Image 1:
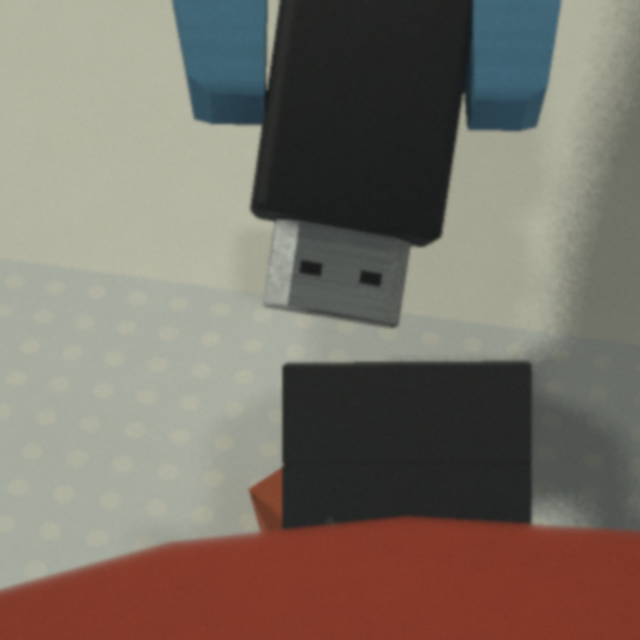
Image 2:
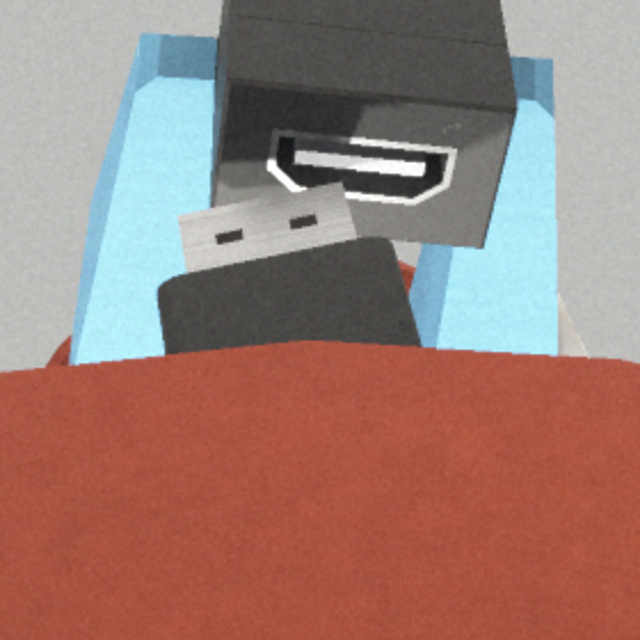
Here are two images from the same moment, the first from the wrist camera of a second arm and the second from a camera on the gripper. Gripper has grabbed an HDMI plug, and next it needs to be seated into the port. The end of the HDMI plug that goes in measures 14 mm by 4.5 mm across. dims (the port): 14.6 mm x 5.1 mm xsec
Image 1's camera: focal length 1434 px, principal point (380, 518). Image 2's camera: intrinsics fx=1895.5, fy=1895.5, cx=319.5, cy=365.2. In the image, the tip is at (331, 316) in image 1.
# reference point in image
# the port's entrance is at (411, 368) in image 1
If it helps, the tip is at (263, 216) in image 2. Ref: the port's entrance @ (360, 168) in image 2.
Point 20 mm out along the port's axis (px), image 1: (411, 175)
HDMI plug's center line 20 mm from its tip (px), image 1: (360, 121)
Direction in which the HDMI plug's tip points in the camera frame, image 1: [-0.15, 0.99, 0.05]
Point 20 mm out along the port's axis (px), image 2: (367, 319)
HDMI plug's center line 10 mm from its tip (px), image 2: (280, 296)
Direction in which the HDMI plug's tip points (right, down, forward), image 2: [-0.16, -0.69, 0.70]
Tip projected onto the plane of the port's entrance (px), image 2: (263, 180)
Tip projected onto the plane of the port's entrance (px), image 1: (331, 367)
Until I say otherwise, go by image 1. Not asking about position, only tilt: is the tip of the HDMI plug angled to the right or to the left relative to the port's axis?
Left
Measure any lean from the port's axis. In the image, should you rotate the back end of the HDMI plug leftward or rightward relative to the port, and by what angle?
Leftward, 8°
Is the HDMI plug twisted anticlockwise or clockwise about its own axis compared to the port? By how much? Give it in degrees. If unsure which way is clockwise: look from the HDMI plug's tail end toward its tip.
15° anticlockwise
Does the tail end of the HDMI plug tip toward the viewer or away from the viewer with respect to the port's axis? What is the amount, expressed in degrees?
3° toward
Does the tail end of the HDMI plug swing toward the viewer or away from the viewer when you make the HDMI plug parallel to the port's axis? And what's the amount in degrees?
3° away
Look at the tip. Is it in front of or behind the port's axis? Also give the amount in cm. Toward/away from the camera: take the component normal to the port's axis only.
0.15 cm in front
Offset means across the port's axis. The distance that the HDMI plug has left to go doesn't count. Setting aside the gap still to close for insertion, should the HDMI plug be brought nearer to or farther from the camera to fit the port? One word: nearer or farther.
farther
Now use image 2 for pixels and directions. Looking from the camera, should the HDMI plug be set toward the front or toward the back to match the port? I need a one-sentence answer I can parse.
It should be set toward the front.
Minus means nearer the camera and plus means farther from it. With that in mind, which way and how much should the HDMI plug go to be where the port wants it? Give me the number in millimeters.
-1.1 mm
